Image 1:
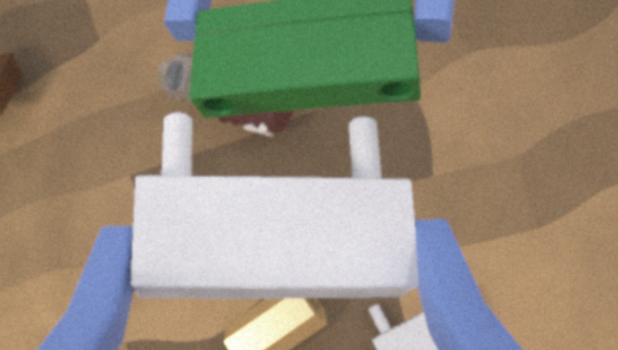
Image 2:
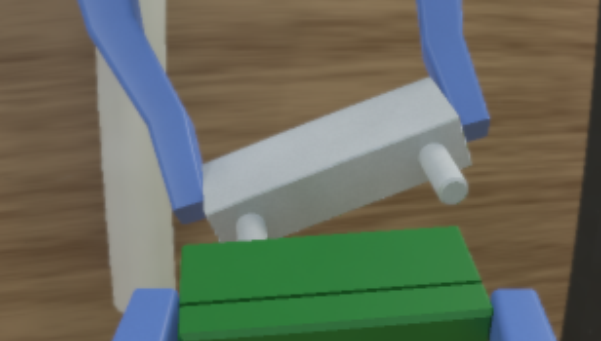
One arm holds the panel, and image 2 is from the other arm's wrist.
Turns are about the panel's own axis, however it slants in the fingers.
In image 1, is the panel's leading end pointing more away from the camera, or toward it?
Away
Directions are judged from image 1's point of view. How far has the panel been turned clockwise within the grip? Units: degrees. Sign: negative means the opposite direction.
+6
